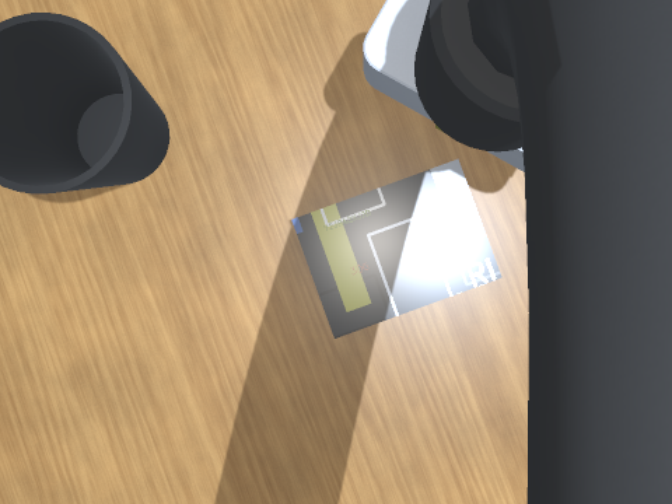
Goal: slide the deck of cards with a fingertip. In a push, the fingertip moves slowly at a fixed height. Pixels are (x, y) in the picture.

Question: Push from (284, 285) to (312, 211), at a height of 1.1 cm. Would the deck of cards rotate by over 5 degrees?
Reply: Yes
